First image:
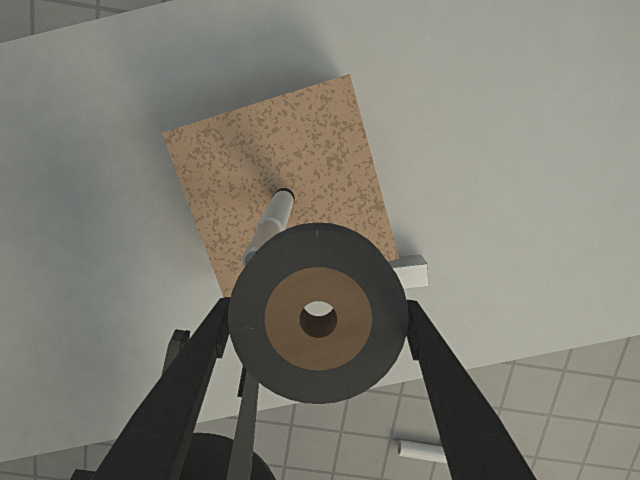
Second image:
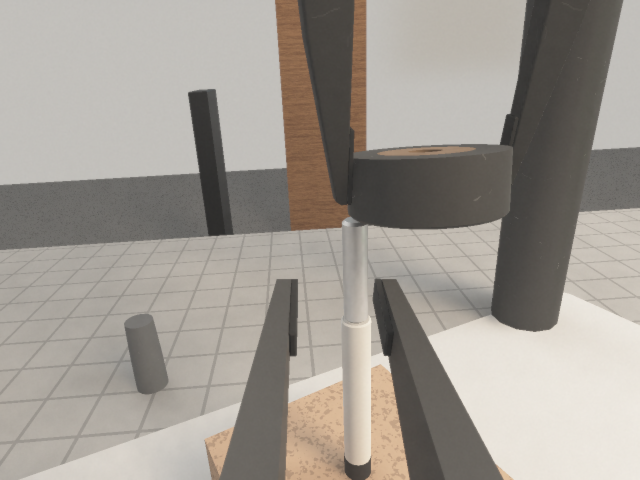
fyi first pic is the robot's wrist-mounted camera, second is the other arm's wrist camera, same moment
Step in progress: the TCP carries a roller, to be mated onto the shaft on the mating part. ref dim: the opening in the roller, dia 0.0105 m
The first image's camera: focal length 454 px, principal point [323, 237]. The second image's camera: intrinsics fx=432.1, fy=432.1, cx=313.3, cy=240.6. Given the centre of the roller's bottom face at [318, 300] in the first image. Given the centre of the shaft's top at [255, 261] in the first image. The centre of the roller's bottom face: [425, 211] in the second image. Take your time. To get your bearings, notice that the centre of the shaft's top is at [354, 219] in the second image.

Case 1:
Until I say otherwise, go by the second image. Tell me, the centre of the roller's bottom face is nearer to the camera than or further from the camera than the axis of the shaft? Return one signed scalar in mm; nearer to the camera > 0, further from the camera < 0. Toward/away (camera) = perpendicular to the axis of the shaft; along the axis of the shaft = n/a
3.1

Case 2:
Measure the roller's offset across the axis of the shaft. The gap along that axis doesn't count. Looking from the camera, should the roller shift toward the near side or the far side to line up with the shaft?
Far side

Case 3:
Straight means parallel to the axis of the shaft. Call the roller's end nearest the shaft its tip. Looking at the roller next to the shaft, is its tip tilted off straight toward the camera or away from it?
Its tip is tilted off toward the camera.

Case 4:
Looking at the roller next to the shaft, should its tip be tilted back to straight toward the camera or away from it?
Its tip should be tilted back away from the camera.

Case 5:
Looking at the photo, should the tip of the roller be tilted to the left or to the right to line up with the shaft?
To the left.

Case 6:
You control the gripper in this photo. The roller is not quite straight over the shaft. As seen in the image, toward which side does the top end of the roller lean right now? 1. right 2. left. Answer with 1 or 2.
2
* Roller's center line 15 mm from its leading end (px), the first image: [318, 315]
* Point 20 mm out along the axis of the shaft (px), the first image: [245, 283]
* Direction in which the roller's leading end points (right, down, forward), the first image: [-0.01, -0.15, 0.99]
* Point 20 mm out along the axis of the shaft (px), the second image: [354, 160]
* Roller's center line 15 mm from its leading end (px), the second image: [425, 163]
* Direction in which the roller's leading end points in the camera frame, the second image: [0.07, 0.96, 0.26]
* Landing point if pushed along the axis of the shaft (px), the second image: [424, 223]
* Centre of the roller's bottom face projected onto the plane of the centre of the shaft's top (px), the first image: [318, 294]
